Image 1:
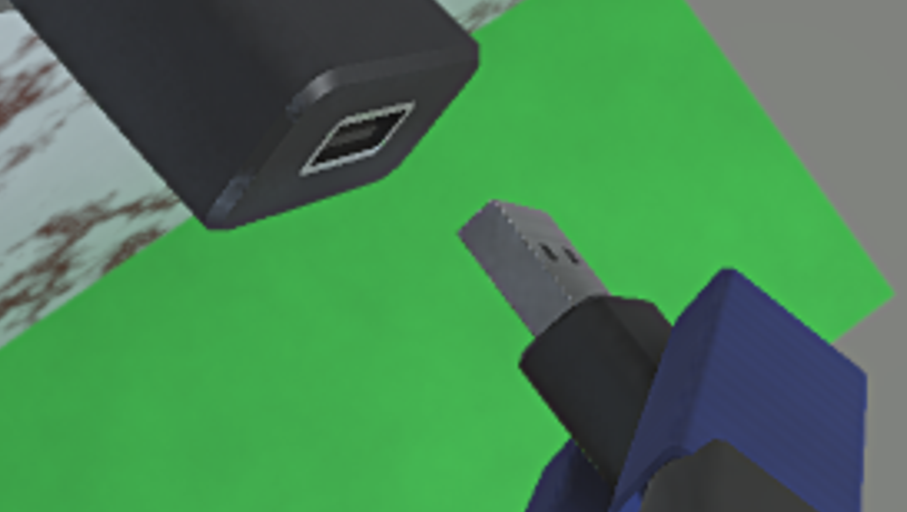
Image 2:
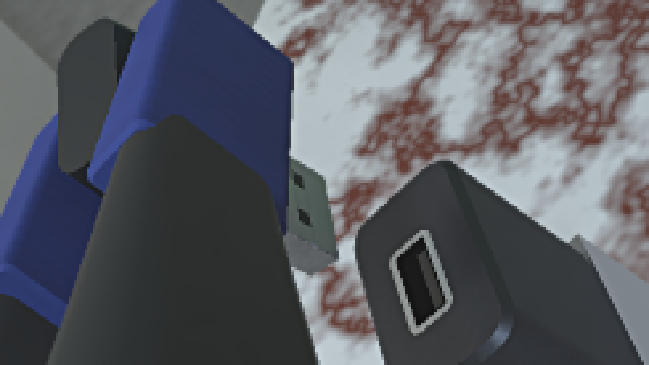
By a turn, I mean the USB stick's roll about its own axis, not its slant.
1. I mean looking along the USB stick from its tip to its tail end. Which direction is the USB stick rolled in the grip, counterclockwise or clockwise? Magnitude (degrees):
counterclockwise, 11°
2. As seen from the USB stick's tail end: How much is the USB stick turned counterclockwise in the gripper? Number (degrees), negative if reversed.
-11
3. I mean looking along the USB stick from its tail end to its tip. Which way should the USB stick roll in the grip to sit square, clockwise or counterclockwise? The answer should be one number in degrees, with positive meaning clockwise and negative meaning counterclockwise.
-11
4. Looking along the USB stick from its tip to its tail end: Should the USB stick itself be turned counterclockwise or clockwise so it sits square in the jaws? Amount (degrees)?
clockwise, 11°
